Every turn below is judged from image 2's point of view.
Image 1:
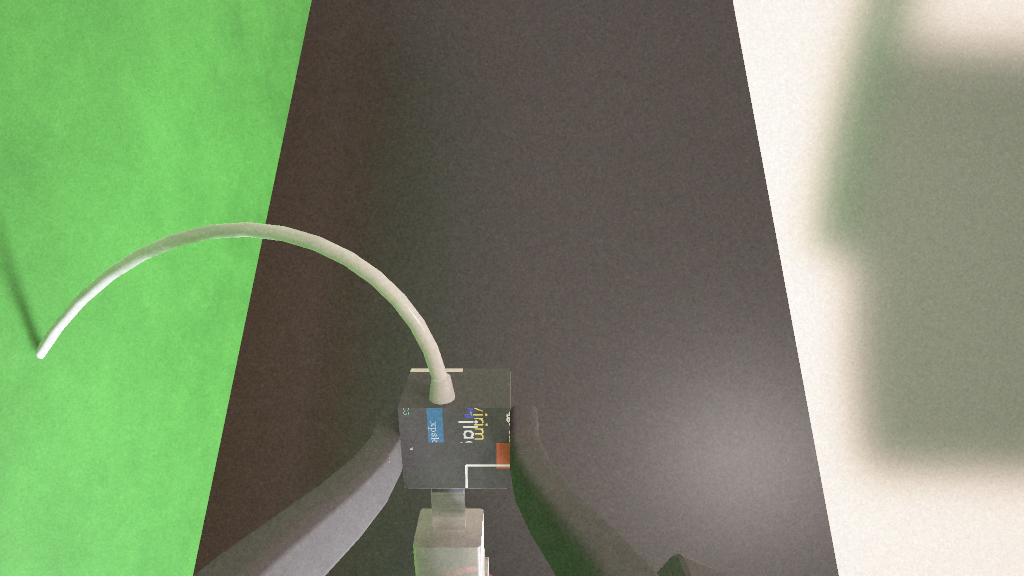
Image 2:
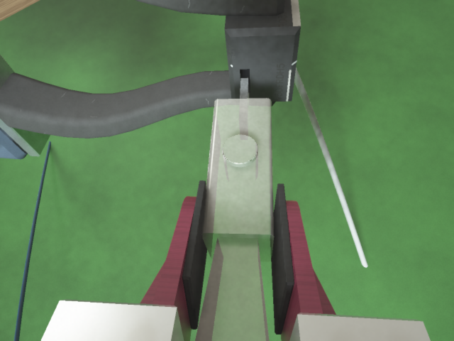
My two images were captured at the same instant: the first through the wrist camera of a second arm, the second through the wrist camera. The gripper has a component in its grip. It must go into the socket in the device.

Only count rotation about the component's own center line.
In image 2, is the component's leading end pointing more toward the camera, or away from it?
away
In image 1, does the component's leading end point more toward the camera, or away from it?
toward
